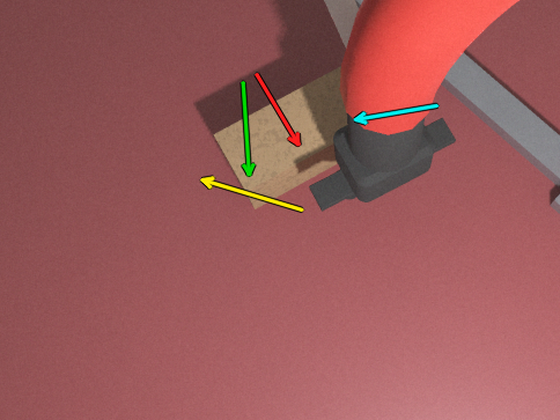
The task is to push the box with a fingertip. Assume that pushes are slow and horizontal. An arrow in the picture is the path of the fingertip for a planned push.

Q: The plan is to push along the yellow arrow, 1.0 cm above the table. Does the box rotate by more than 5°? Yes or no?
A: Yes

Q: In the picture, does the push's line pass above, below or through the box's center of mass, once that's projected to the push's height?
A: Below it

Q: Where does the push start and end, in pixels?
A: From (301, 209) to (202, 179)
